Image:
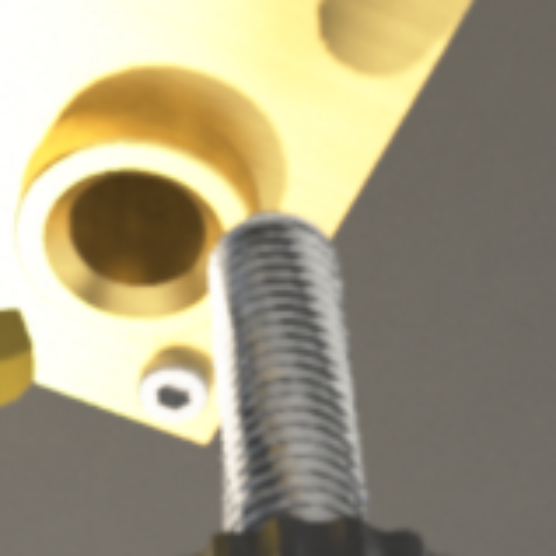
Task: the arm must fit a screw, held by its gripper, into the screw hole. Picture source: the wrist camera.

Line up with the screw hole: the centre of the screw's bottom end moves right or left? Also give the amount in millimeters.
Left, 11 mm

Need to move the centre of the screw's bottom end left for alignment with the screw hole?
Yes

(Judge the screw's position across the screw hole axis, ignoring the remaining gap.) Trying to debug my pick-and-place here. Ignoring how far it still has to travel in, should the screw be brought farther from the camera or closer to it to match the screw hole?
Farther

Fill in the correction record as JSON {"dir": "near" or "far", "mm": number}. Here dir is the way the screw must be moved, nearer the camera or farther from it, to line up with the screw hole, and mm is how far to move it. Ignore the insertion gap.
{"dir": "far", "mm": 7}

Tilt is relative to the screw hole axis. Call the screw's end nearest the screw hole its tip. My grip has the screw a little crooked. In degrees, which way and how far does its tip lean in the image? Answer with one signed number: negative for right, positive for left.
4.9°

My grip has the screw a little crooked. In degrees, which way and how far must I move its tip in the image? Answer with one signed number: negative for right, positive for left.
-4.9°
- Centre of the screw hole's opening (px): [135, 246]
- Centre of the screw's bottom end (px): [273, 260]
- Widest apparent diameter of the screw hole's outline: 140 px
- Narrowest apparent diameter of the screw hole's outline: 112 px
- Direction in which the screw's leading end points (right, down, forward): [-0.07, -0.76, 0.65]
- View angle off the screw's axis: 37.4°

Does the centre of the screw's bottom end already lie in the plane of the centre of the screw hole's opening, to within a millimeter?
No
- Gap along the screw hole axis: 10 mm
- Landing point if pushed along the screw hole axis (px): [277, 186]
